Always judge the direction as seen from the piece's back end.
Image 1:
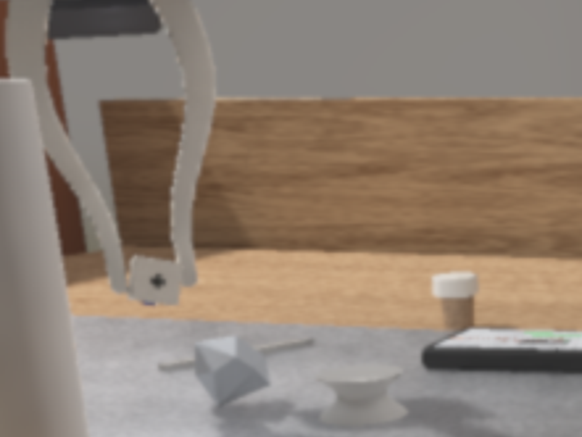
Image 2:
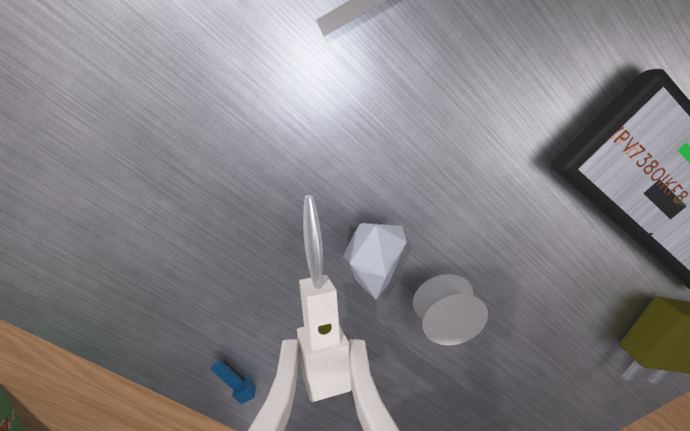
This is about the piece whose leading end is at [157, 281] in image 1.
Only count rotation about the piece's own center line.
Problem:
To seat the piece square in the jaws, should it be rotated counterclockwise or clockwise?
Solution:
clockwise
